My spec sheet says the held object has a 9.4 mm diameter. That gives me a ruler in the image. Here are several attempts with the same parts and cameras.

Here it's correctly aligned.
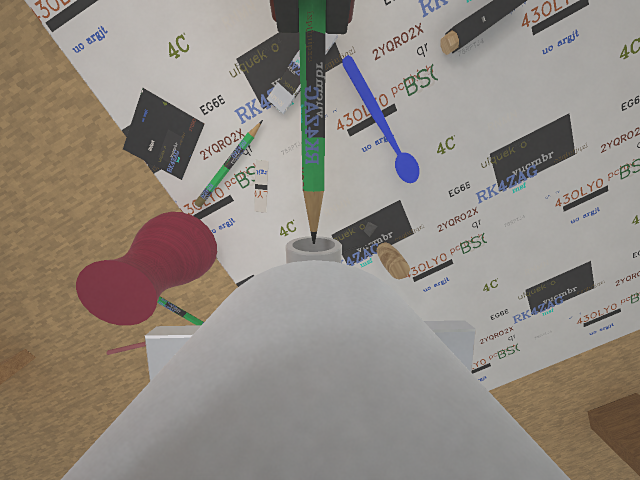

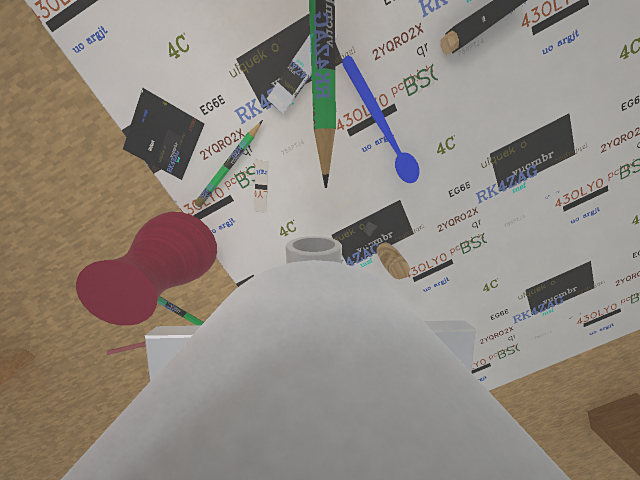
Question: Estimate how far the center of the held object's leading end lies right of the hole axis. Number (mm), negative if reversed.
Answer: +4.8

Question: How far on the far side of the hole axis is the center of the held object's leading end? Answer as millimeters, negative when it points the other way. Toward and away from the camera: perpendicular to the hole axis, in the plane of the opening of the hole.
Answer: +5.4

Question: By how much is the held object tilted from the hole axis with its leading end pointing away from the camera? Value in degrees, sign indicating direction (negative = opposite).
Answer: 0

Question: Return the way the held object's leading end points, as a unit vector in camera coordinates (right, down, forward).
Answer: [0.03, 0.95, 0.32]

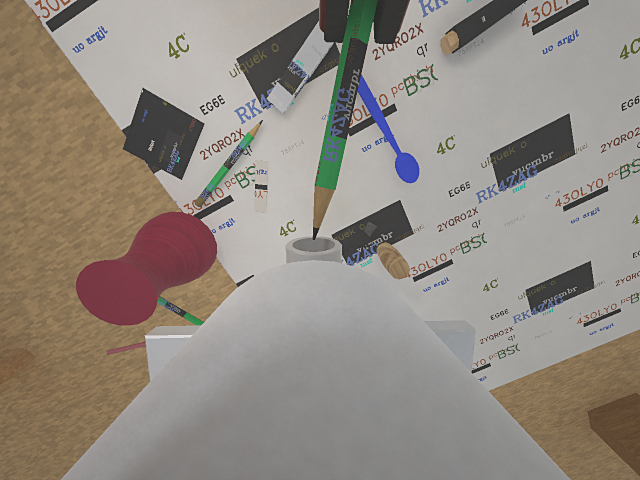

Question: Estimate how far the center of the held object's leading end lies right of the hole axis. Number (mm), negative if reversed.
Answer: 0.0

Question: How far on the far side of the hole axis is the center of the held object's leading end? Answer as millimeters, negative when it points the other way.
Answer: +1.2

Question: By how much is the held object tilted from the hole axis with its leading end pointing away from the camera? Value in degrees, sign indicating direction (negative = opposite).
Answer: -3

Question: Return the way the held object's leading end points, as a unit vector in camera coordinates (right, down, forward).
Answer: [-0.21, 0.94, 0.26]
